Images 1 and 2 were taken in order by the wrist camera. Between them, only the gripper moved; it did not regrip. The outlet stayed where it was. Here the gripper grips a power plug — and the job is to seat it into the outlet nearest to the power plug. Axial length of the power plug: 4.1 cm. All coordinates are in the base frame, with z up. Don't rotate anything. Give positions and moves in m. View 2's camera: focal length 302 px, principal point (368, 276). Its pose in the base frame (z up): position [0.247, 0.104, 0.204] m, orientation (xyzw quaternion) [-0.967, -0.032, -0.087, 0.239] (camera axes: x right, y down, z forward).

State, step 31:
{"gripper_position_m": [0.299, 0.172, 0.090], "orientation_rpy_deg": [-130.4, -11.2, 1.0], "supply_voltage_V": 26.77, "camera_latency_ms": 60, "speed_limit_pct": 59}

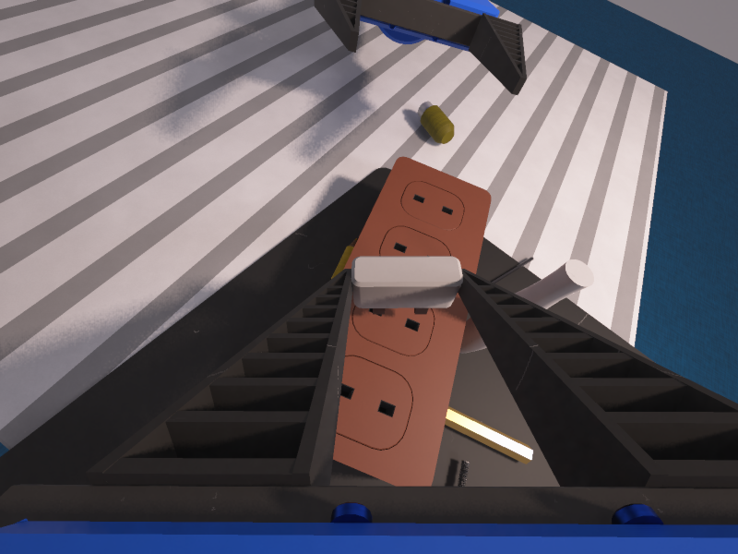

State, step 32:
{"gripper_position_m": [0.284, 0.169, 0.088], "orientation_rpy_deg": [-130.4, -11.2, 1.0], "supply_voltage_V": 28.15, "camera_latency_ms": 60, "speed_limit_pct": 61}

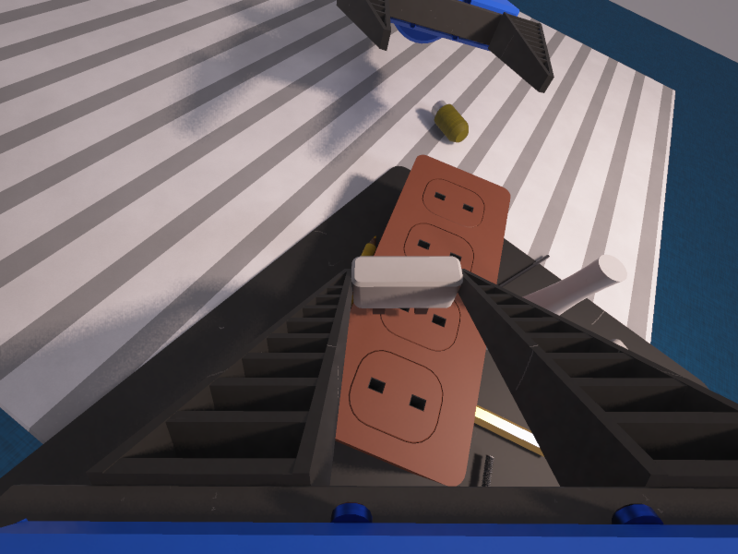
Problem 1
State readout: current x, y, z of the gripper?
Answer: [0.284, 0.169, 0.088]
